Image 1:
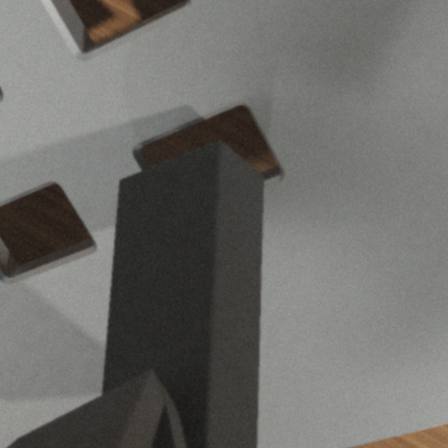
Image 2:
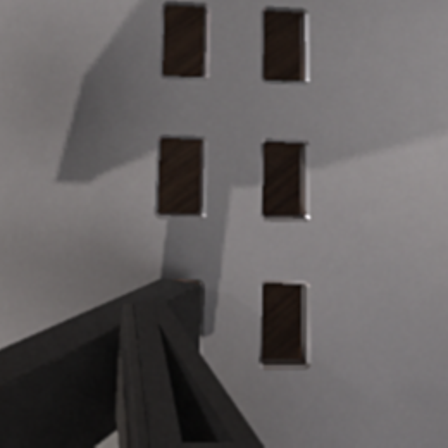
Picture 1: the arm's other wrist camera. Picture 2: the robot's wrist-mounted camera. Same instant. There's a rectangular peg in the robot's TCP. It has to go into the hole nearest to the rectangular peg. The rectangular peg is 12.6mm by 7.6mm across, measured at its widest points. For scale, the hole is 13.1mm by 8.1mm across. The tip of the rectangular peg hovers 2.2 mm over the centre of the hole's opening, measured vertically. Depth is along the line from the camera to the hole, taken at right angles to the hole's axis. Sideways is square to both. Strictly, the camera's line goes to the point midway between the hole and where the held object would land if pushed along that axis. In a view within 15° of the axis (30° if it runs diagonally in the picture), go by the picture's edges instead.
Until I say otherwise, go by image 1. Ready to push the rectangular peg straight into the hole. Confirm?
Not yet. Swing the rectangular peg's tail end 28° to the left and 17° nearer to the camera, pivoting on its tip. Move the rectangular peg 1.0 mm nearer to the camera. Then push it straight in.
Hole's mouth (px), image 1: (207, 163)
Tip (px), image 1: (191, 176)
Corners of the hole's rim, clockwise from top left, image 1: (135, 150), (242, 105), (281, 176), (174, 217)
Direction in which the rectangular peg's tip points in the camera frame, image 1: [0.05, -0.89, 0.45]
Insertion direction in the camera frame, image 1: [0.34, -0.54, 0.77]
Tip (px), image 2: (179, 321)
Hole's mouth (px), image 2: (177, 324)
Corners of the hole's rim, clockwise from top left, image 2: (155, 282), (201, 282), (200, 366), (152, 367)
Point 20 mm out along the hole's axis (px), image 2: (200, 367)
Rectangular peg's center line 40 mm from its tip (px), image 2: (50, 398)
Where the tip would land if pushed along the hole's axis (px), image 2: (177, 317)
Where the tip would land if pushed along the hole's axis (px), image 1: (198, 167)

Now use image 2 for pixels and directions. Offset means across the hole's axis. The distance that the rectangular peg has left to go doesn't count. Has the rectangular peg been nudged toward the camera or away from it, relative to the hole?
Toward it

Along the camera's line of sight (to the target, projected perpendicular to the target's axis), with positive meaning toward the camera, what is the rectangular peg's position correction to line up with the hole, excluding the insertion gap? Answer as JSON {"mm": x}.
{"mm": -0.9}
